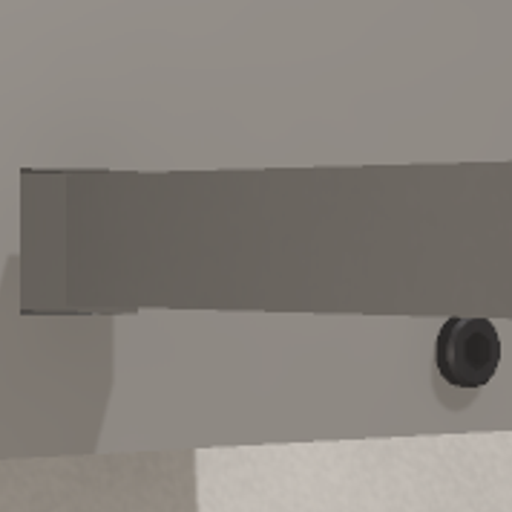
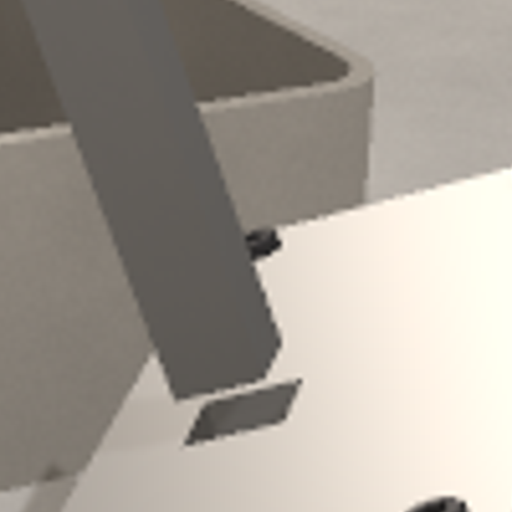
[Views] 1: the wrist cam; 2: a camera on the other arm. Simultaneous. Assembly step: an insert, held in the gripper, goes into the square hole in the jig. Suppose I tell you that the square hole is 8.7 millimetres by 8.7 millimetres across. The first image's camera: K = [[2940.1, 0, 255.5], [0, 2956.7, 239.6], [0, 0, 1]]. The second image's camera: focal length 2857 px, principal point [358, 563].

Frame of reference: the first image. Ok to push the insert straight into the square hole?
Yes. It's lined up and straight, so slide it straight in.

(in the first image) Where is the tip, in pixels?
[119, 240]

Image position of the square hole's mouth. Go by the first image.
[80, 242]

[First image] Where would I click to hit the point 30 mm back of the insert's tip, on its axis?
[468, 240]

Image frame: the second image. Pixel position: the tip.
[229, 372]

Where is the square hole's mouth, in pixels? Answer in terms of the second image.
[243, 412]

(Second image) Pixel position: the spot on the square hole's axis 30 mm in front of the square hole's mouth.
[113, 60]

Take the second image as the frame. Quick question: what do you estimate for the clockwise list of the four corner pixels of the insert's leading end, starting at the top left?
[195, 364], [282, 342], [264, 380], [174, 402]

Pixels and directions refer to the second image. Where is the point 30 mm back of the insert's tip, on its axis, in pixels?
[97, 15]

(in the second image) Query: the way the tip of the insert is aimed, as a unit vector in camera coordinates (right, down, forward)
[0.31, 0.87, 0.39]

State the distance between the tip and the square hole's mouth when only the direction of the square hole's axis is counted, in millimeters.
3.6 mm

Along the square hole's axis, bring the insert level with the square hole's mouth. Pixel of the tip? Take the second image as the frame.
[244, 413]

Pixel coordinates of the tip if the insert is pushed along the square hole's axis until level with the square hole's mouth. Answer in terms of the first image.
[83, 240]
